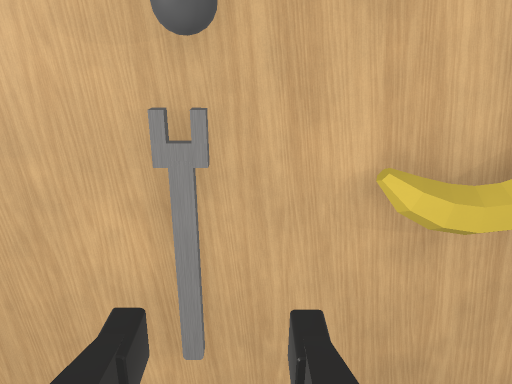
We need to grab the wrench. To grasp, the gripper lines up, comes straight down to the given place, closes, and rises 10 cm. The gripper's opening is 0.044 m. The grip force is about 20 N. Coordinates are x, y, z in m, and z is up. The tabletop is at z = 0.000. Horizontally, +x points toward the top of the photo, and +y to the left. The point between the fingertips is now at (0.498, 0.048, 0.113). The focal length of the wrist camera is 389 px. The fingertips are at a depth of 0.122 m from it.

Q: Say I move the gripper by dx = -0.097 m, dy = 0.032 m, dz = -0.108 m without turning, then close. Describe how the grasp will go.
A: It's held firmly, and lifts cleanly.

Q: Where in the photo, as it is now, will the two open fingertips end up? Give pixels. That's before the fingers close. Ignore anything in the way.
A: (155, 341) and (222, 342)

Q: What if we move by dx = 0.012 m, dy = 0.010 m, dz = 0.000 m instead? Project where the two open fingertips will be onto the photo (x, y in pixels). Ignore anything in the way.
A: (110, 301) and (256, 302)

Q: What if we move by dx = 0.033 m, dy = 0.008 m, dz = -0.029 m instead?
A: (137, 201) and (261, 203)

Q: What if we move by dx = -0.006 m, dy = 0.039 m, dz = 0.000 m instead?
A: (25, 349) and (164, 350)

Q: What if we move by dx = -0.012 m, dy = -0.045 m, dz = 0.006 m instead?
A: (292, 377) and (433, 379)

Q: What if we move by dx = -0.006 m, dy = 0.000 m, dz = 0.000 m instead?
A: (150, 349) and (288, 350)

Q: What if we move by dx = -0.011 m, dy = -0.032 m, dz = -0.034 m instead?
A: (250, 296) and (359, 297)

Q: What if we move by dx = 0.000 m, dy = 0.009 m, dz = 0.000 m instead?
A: (117, 332) and (258, 334)
